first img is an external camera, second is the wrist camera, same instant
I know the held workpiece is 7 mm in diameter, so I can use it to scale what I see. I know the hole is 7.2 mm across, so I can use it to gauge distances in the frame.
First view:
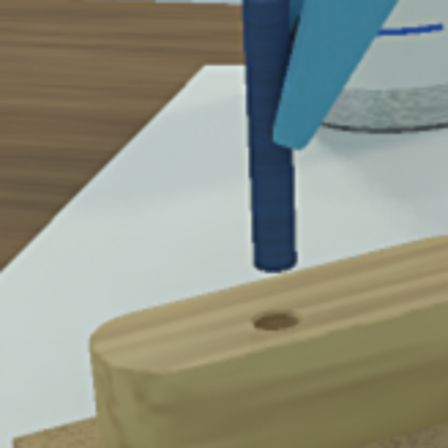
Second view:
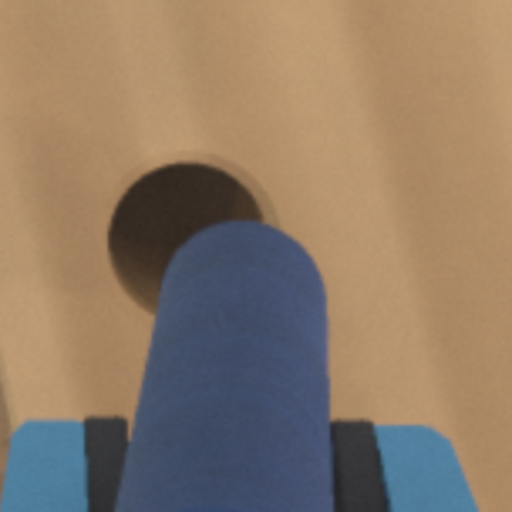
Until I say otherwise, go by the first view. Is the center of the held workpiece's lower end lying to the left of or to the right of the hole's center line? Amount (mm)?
0.5 mm right
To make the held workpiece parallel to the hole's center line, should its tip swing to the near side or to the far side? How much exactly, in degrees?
5° to the near side
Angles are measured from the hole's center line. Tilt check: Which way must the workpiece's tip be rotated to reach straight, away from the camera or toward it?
The tip must be rotated 5° toward the camera.
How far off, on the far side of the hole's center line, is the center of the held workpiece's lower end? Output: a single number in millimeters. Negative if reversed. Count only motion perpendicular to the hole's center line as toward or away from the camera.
+1.9
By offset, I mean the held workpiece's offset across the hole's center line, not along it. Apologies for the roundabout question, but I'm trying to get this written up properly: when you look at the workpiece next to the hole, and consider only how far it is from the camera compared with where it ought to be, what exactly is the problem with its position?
It's too far from the camera
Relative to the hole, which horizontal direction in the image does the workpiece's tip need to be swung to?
Right
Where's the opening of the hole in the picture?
(276, 319)
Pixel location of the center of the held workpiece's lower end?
(275, 263)
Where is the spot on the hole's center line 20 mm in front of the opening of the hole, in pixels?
(267, 199)
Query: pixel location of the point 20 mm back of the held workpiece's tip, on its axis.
(270, 144)
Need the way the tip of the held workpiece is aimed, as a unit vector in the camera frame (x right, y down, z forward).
[0.08, 0.82, 0.57]
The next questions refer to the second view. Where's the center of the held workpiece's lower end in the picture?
(243, 303)
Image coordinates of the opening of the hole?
(188, 244)
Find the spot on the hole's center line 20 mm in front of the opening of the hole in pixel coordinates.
(218, 340)
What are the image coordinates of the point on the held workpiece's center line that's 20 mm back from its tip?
(232, 422)
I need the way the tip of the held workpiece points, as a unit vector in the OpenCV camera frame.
[0.11, 0.04, 0.99]
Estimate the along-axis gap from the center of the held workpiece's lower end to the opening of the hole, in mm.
8.8
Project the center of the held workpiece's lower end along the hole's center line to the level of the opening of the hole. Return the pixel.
(228, 264)
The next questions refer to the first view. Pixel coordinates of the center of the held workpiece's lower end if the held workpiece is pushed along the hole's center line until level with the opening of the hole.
(278, 314)
